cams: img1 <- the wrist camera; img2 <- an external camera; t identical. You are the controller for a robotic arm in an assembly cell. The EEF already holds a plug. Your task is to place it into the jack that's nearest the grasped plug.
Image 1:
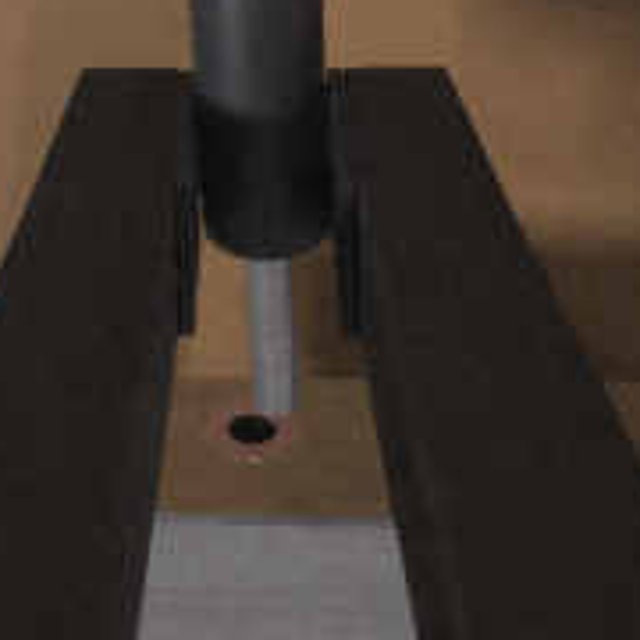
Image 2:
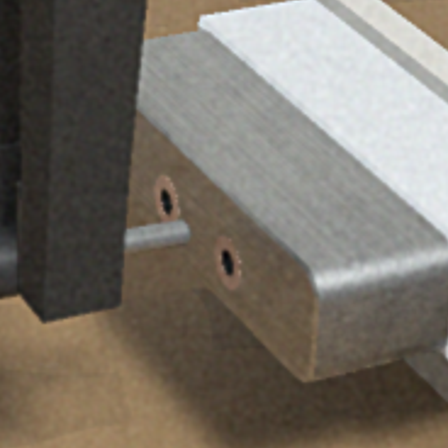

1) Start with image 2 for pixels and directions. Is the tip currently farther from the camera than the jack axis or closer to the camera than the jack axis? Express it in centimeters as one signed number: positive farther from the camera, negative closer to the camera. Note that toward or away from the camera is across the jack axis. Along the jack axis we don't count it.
-0.11
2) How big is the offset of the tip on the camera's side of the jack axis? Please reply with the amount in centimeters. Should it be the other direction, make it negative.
0.11
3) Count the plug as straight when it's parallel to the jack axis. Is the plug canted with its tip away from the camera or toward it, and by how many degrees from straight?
Tip away from the camera, 3°
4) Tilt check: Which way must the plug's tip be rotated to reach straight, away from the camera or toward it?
The tip must be rotated 3° toward the camera.
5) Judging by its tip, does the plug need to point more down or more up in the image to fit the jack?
up
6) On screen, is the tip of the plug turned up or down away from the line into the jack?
down
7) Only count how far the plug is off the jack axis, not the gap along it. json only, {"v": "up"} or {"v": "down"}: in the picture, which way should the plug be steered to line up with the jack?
{"v": "down"}
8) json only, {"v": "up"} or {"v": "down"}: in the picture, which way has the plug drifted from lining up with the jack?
{"v": "up"}
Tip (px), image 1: [277, 406]
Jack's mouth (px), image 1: [251, 429]
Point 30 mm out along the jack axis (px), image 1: [242, 122]
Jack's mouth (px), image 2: [227, 262]
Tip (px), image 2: [186, 232]
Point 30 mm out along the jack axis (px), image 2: [52, 300]
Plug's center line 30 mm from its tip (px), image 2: [10, 261]
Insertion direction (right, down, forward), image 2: [0.88, -0.21, 0.42]
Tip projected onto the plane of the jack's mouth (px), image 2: [222, 224]
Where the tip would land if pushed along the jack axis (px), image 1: [278, 470]
